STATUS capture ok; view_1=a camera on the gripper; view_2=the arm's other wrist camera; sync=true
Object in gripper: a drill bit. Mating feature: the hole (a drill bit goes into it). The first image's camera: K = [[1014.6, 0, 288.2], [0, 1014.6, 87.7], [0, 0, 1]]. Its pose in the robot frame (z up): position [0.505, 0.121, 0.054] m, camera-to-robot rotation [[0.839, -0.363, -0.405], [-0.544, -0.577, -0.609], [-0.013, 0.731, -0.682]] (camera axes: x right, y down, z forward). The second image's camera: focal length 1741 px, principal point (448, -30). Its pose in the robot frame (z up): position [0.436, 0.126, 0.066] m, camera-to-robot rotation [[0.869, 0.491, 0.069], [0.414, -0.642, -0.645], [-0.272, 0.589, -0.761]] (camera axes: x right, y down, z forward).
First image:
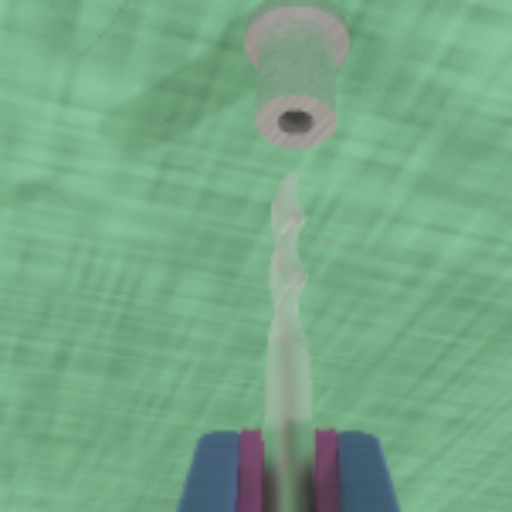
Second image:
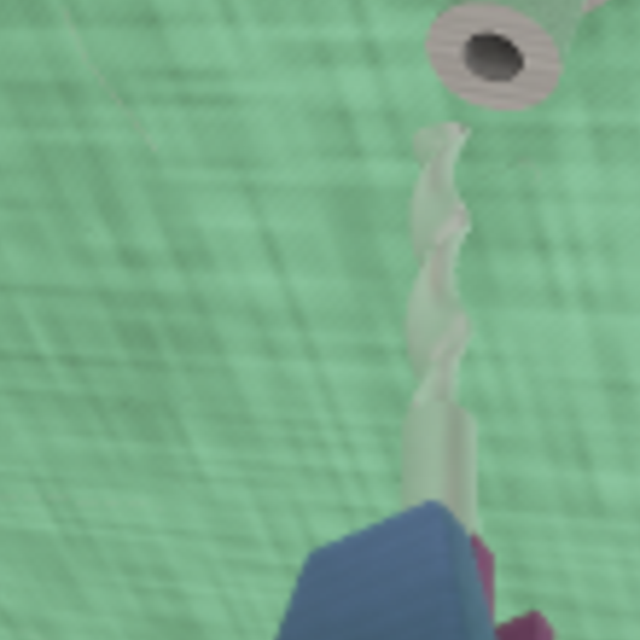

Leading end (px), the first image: (288, 185)
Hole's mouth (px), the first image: (295, 122)
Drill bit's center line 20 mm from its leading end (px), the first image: (288, 293)
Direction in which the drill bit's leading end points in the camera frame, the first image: [0.00, -0.49, 0.87]
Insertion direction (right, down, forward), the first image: [0.01, -0.73, 0.68]
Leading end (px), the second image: (441, 134)
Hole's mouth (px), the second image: (492, 57)
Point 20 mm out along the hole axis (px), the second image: (416, 246)
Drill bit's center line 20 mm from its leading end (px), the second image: (440, 320)
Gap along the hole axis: 9.3 mm
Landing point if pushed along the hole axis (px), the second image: (475, 53)
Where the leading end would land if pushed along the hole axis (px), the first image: (289, 128)
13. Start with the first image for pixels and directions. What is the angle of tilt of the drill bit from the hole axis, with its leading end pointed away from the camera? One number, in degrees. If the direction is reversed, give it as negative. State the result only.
17.9
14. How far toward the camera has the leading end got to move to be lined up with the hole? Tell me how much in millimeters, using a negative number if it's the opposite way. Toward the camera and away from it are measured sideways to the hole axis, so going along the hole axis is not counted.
1.1
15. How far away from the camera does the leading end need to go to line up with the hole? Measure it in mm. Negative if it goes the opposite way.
-1.1
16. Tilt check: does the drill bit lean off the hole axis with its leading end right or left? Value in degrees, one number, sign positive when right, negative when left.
-0.6
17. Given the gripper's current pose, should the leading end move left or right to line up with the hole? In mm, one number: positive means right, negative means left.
0.8
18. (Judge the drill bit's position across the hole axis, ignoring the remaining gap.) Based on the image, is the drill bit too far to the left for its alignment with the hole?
Yes
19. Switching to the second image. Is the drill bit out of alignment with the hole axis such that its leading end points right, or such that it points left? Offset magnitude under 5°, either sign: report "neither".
Left
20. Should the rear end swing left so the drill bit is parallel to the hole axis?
Yes
